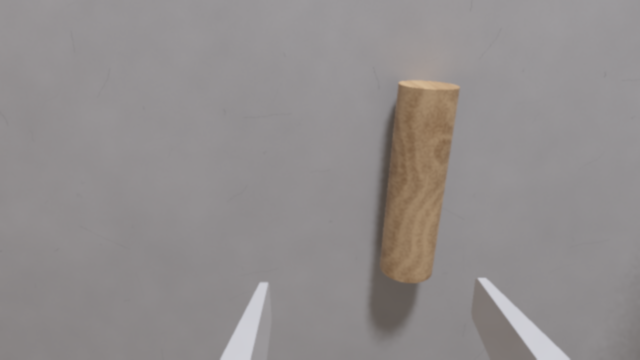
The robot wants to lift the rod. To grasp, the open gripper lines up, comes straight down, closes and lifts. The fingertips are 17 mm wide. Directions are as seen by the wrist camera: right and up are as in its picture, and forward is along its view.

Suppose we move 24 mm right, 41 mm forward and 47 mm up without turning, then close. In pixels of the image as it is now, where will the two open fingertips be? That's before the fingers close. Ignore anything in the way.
[333, 170] and [493, 166]

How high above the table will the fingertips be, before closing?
15 mm

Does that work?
Yes
